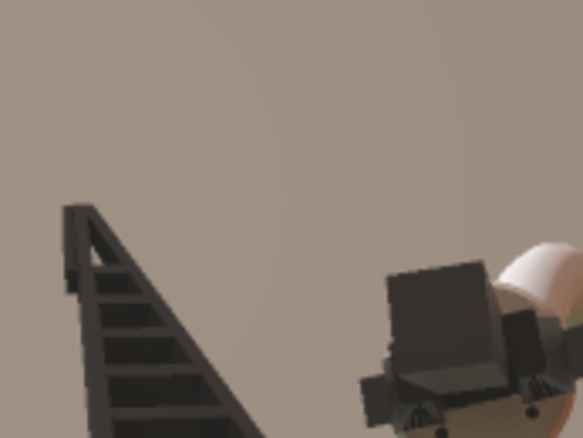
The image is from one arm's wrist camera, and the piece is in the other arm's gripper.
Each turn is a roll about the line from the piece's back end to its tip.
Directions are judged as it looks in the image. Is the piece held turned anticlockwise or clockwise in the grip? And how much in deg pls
Clockwise, 6°
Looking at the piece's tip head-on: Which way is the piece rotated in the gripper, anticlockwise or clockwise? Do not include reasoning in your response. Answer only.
Clockwise
